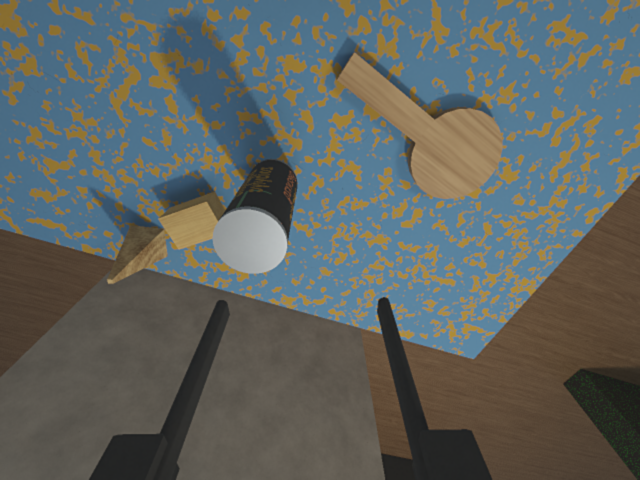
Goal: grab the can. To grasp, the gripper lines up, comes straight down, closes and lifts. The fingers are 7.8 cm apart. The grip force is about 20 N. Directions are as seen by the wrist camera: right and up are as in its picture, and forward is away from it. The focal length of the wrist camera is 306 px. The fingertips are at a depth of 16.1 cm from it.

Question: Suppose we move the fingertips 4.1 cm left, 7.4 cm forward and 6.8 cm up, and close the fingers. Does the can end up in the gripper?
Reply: No

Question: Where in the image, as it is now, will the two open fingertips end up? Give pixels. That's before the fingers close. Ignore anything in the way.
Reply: [204, 198] and [305, 196]
